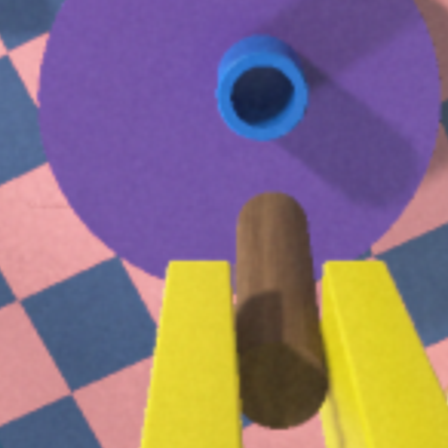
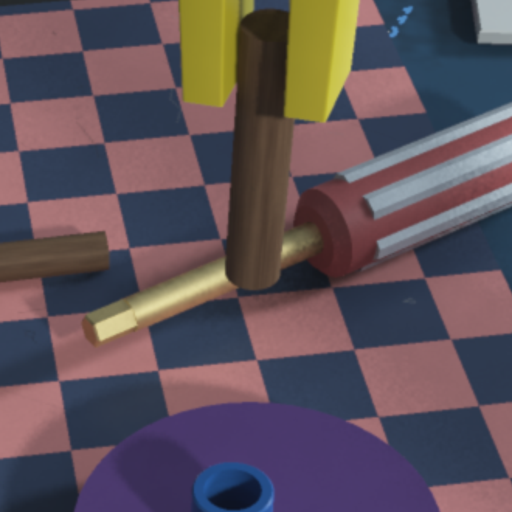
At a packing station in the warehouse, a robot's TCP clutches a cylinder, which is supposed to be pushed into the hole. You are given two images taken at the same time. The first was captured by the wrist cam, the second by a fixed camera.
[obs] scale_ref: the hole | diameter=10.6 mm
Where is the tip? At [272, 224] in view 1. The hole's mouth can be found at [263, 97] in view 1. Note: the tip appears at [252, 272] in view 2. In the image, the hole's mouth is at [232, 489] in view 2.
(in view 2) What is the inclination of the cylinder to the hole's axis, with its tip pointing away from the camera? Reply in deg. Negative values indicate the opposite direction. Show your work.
Tip at [252, 272]
30 mm back along its center line: [264, 117]
If it were straight, that would be at [260, 116]
The difference has a component of 0.5 px toward the camera
At about 3.7 px/mm, that's 0.5 / 3.7 = 0.1 mm
Its rear end leans asin(0.1 / 30) = 0° that way
Answer: 0
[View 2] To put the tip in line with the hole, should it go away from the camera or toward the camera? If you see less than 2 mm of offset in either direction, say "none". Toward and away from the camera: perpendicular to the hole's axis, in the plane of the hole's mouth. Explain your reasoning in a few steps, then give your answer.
View 2: tip at [252, 272], hole at [232, 489]
View 1: tip at [272, 224], hole at [263, 97]
Let g be the gap along the axis, d the offset away from view 2's camera, and s the offset to the right in view 2
s ≈ 1.4 mm
In view 2 it looks 36.2 mm out along the axis: 0.7 g + 0.71 d = 36.2
In view 1 it looks 16.6 mm out along the axis: 0.24 g + 0.97 d + 0.11 s = 16.6
Solving: g = 46.1 mm, d = 5.6 mm
Answer: Toward
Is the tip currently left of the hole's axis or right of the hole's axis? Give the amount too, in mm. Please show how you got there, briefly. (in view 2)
Tip at [252, 272], hole at [232, 489]
Gap along the axis ≈ 45.6 mm
Pushed straight in, it lands at [241, 467]
Its miss has a component of 7.6 px right
Scale that way ≈ 5.44 px/mm
Offset = 7.6 / 5.44 = 1.4 mm
Answer: Right, 1.4 mm
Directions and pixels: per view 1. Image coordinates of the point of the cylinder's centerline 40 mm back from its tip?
[278, 359]
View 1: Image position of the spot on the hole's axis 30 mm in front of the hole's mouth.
[268, 146]
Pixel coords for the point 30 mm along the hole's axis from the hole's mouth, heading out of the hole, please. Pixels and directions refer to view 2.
[238, 366]
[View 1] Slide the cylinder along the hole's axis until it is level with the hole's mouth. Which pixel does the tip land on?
[262, 132]
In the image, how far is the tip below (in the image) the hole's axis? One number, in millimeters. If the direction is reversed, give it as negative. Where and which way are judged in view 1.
6.1
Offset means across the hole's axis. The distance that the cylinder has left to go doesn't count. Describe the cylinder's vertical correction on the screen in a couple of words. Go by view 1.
Move it up
